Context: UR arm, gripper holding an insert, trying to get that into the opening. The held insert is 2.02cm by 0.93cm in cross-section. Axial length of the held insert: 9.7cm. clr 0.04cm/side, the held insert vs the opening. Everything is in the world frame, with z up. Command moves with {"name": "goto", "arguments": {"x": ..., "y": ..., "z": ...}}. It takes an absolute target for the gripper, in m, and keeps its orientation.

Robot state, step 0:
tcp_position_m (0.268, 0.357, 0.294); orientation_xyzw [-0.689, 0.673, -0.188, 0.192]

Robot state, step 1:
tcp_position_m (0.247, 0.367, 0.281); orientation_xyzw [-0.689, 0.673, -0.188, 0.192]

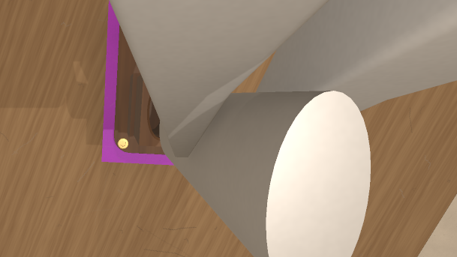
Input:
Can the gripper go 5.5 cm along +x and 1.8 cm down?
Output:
{"name": "goto", "arguments": {"x": 0.302, "y": 0.367, "z": 0.263}}
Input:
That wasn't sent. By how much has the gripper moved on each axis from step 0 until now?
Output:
(-0.021, 0.010, -0.013)
